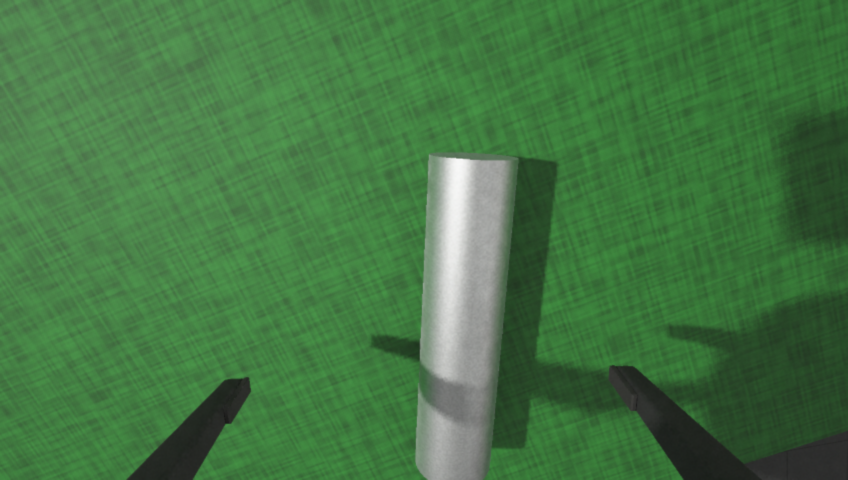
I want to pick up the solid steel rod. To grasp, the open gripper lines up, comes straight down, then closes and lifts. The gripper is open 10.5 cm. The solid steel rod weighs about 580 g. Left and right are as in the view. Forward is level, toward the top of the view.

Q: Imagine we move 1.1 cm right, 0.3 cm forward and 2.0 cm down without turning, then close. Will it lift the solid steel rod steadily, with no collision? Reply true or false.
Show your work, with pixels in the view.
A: Open fingertips: (303, 342) and (619, 332)
Their height above the table: 2.5 cm
Way in: clear.
The fingers overlap it by 0.4 cm from their tips.
They meet a corner or a slope.
That's too steep for friction to hold.
Answer: false

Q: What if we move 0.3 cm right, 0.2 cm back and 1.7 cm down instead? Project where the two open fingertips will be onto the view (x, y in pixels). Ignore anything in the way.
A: (277, 360) and (596, 350)

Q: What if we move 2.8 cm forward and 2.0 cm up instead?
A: (209, 324) and (653, 309)

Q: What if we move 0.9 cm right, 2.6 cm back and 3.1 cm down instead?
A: (311, 398) and (592, 388)
